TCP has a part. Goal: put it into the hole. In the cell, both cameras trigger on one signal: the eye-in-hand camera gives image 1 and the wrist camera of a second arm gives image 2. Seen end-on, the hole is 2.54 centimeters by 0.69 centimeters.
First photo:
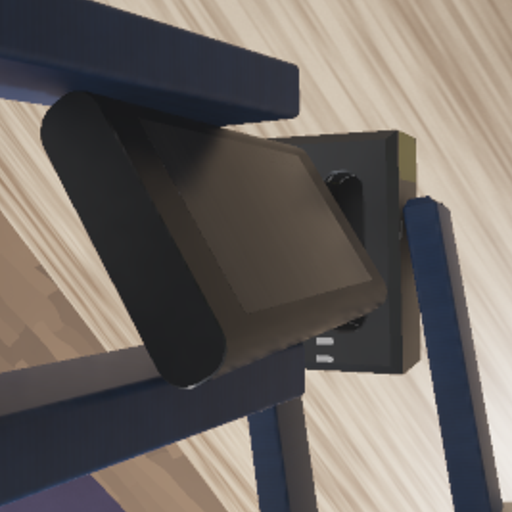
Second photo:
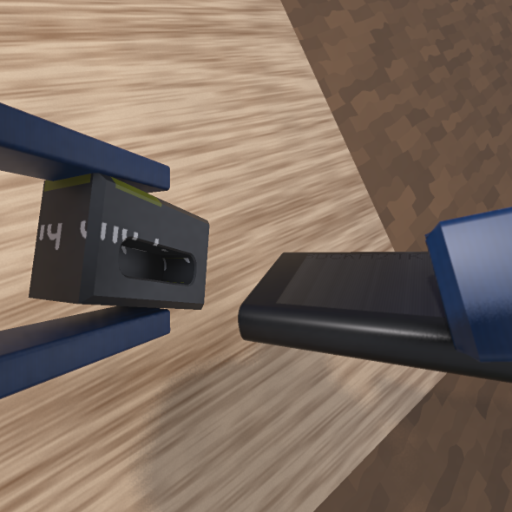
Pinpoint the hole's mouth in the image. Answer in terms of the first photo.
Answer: [342, 251]
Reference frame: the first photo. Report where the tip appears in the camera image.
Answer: [326, 229]
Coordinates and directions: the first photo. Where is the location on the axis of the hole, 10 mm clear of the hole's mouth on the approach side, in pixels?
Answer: [322, 254]
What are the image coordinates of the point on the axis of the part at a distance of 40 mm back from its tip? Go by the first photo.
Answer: [181, 232]
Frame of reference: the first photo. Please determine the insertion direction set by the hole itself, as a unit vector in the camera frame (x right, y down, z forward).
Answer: [0.38, 0.02, 0.92]
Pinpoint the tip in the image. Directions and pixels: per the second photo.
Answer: [266, 291]
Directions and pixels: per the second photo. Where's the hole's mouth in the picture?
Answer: [163, 264]
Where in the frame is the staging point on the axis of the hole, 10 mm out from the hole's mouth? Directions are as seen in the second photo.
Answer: [205, 264]
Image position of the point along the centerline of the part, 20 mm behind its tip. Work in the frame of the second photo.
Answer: [407, 300]
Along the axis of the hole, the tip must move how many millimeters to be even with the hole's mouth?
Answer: 20.4 mm
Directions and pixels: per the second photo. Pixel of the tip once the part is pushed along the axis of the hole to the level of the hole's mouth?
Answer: [172, 285]
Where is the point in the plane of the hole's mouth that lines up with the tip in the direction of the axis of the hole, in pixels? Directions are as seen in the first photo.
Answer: [366, 228]
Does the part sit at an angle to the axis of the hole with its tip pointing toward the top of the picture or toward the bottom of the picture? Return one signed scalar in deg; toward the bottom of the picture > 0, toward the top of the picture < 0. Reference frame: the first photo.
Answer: 0
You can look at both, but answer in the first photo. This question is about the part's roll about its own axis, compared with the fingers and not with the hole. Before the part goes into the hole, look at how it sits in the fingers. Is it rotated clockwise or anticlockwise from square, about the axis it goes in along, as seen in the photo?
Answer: It's rotated anticlockwise from square.
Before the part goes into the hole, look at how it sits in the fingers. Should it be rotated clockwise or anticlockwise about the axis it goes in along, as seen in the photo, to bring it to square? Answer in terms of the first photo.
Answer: It should be rotated clockwise.
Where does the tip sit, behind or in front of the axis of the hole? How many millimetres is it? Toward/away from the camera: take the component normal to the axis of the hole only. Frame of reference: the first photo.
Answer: in front, 4.3 mm
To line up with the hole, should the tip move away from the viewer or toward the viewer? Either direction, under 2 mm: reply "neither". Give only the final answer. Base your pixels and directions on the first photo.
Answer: away
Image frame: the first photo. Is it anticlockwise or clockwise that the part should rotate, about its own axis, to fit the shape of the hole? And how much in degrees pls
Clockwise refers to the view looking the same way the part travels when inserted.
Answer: clockwise, 31 deg
